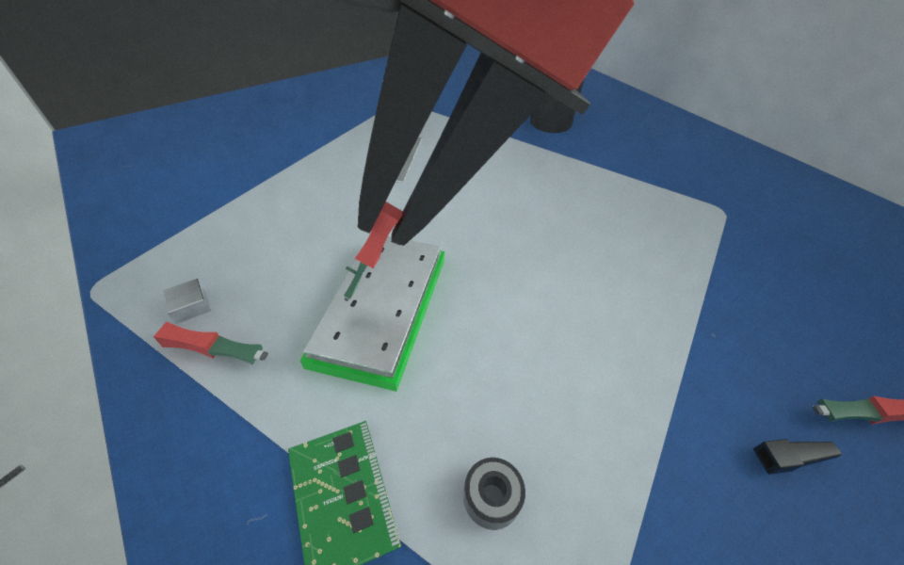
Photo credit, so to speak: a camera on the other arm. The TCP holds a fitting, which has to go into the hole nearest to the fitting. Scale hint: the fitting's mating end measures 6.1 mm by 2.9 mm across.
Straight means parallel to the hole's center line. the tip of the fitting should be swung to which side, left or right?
right

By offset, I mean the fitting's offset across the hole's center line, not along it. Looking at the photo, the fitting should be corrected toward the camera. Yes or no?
No

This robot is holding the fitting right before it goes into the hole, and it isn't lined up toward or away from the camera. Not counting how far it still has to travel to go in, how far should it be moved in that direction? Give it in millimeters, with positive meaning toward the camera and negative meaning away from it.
-5.2 mm

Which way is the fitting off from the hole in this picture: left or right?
left

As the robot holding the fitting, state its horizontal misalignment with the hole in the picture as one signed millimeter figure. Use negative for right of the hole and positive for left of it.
+3.3 mm

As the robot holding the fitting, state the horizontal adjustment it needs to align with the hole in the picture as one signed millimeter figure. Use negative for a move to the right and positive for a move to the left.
-3.3 mm
